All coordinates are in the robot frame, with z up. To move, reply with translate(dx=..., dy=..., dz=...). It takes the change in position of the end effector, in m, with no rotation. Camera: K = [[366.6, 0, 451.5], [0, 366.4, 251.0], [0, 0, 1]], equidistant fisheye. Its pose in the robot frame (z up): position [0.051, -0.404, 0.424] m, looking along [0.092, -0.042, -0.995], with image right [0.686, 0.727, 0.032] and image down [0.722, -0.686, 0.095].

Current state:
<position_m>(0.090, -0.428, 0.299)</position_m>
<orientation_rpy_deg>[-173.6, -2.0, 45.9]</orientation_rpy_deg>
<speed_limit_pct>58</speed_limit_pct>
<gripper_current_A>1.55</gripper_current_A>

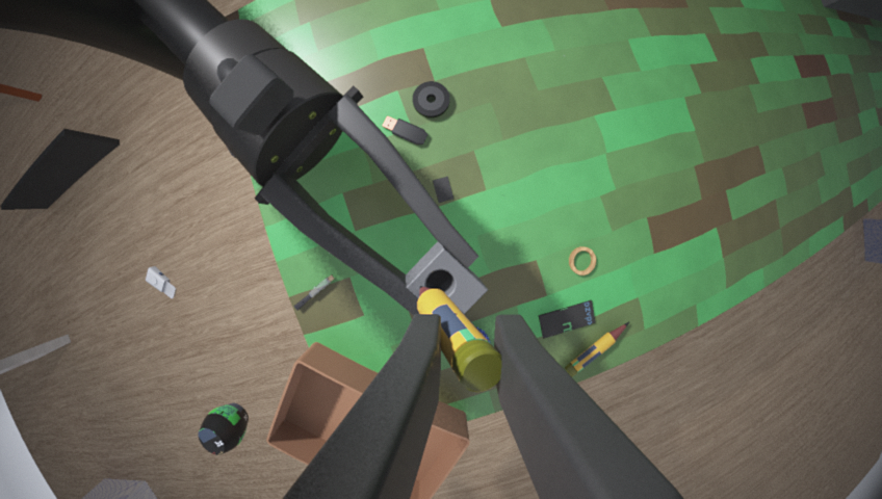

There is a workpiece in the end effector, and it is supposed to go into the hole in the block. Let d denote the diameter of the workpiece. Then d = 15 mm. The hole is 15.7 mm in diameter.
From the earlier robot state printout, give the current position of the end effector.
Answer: (0.090, -0.428, 0.299)
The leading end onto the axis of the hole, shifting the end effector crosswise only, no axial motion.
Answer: translate(dx=0.006, dy=0.008, dz=-0.001)
